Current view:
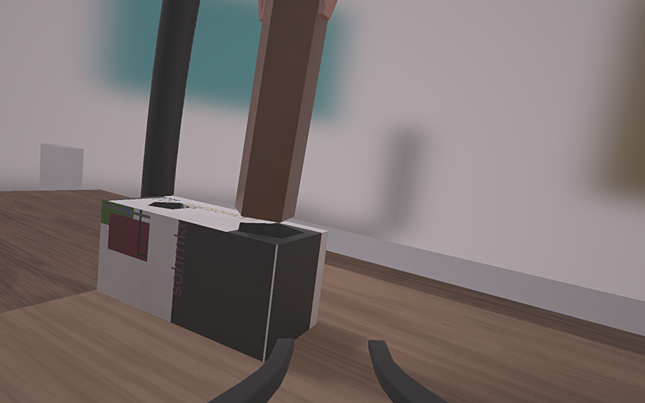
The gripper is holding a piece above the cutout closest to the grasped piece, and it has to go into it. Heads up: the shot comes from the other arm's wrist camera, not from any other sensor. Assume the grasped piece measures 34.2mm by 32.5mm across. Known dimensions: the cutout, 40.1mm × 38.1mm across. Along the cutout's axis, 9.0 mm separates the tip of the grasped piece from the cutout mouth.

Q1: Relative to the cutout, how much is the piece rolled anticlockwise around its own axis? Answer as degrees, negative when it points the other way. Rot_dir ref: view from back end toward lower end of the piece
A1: 12
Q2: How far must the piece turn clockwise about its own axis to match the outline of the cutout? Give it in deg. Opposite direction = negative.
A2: 12
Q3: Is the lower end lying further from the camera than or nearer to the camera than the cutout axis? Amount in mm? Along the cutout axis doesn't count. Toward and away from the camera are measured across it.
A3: Unclear from this view: somewhere between 7.0 mm nearer and 4.0 mm further. A closer look or another angle would help.
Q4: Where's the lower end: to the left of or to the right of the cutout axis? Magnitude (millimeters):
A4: Left, 3.8 mm
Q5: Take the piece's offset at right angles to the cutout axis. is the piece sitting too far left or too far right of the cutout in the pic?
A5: too far left
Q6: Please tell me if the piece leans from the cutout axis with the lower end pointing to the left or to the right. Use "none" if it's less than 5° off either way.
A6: none
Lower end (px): (263, 215)
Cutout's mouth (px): (268, 229)
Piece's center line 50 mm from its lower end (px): (278, 124)
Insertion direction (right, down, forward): [-0.13, 0.98, 0.12]
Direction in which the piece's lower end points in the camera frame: [-0.18, 0.97, 0.14]
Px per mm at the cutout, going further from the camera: 0.4
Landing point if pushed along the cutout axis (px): (261, 230)
